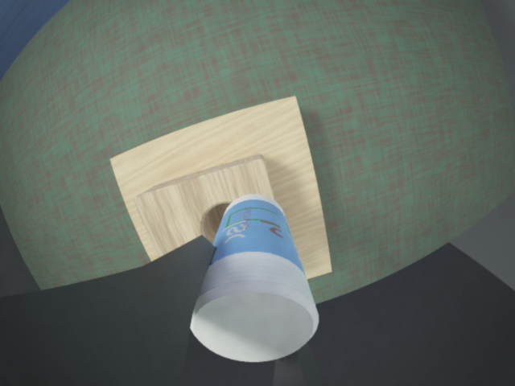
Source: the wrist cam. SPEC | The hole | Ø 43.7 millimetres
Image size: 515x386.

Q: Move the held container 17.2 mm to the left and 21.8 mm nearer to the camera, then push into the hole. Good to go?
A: Not yet. That move goes the wrong way. Move the held container 17.2 mm to the left and 21.8 mm further from the camera. Then push it straight in.

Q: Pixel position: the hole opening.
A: [228, 229]

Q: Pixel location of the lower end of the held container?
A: [254, 223]

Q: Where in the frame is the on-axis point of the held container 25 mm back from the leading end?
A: [254, 242]

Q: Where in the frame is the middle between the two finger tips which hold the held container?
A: [250, 284]

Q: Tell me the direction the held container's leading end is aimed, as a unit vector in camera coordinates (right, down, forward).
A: [-0.01, -0.24, 0.97]

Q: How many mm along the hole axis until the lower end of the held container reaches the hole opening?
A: 29.8 mm

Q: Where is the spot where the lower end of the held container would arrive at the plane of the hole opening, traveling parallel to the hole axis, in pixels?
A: [254, 207]

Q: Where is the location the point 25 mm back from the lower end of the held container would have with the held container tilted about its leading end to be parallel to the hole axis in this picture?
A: [254, 242]

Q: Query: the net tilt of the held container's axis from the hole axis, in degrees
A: 0°

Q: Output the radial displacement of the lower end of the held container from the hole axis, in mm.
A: 27.7 mm
